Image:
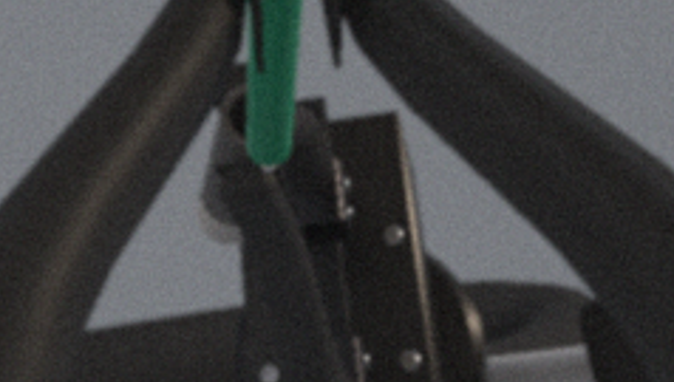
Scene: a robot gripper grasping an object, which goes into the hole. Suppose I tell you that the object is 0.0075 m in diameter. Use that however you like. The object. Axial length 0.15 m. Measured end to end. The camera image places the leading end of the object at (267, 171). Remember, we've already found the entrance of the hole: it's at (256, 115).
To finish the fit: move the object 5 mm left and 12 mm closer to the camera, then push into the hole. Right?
Not yet. That move goes the wrong way. Swing the object's tail end 6° right and 4° farther from the camera, pivoting on its leading end. Move the object 5 mm left and 12 mm farther from the camera. Then push it straight in.
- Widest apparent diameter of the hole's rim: 57 px
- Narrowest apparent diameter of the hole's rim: 51 px
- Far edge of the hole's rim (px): (264, 91)
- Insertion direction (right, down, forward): [-0.07, 0.49, 0.87]
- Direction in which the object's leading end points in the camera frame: [0.05, 0.46, 0.89]
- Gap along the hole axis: 5 mm
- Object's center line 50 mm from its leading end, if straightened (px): (314, 35)
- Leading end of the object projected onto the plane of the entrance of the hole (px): (264, 181)
